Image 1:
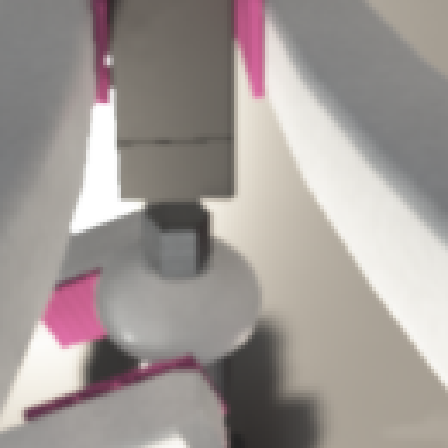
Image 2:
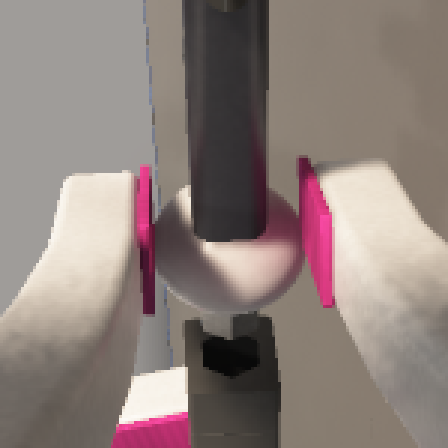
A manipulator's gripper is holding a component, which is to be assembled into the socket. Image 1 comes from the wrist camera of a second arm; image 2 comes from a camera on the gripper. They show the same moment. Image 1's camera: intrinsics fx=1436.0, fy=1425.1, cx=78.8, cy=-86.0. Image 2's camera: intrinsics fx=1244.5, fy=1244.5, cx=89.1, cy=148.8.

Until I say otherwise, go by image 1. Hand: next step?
It's lined up and straight, so push it straight in.
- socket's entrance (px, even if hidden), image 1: [173, 166]
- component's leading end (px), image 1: [176, 211]
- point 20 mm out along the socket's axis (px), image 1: [178, 335]
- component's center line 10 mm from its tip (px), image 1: [177, 295]
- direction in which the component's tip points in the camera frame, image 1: [-0.05, -0.87, -0.50]
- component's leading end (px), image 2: [229, 318]
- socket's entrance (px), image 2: [230, 353]
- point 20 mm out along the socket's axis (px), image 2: [227, 204]
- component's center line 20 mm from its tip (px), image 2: [226, 161]
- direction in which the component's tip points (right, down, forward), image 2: [0.08, 0.77, 0.64]
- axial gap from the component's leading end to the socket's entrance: 5.0 mm
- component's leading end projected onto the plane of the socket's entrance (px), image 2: [229, 352]
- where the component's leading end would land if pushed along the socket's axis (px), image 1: [175, 166]
